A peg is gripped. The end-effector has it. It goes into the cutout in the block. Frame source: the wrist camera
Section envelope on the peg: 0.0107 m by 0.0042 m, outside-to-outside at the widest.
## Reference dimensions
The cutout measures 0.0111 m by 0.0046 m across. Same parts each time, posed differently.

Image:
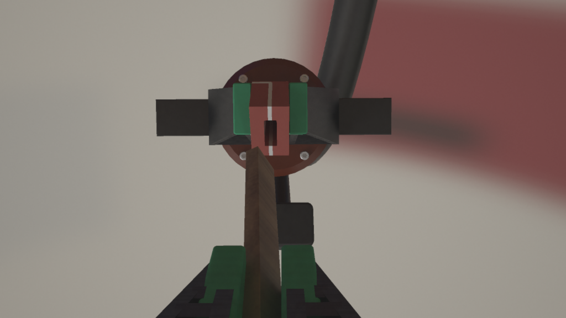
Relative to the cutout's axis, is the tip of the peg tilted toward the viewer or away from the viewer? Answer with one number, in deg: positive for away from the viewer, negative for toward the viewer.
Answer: -1
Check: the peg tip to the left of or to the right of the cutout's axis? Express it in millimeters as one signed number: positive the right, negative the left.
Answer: -3.0
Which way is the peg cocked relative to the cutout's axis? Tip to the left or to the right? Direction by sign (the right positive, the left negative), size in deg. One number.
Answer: -3
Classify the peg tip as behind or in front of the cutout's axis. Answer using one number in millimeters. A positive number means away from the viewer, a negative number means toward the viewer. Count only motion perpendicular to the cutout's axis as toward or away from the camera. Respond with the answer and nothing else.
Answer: -4.1
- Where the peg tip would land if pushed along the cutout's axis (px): (262, 123)

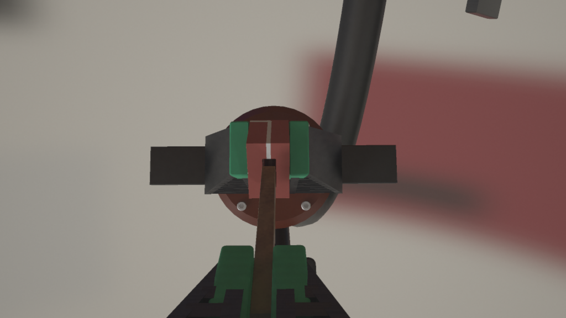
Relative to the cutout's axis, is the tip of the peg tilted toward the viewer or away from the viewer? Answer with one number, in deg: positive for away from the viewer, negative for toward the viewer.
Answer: 0
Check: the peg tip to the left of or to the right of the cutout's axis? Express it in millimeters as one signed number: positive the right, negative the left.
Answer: 0.0
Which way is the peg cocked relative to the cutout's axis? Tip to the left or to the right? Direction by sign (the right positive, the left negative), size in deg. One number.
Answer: 0
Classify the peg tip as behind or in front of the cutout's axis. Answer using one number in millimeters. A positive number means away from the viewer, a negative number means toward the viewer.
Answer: 0.0
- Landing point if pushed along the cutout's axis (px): (269, 173)

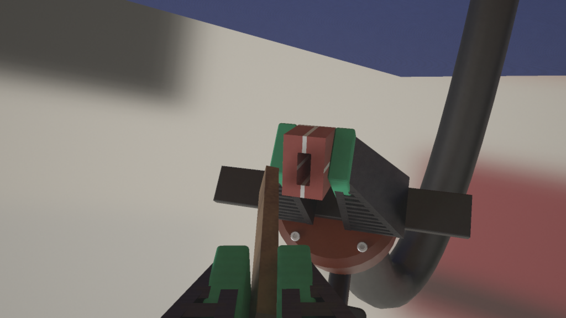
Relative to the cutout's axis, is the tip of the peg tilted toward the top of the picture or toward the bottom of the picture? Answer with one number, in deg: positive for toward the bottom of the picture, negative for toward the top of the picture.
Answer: -13
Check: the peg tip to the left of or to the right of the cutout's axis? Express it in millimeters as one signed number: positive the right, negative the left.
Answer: -10.0
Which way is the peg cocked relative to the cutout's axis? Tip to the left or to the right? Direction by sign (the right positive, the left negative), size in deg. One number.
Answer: -17
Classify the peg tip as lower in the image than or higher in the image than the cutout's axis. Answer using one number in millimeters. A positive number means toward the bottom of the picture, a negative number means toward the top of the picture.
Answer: 3.0
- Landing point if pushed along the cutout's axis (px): (274, 175)
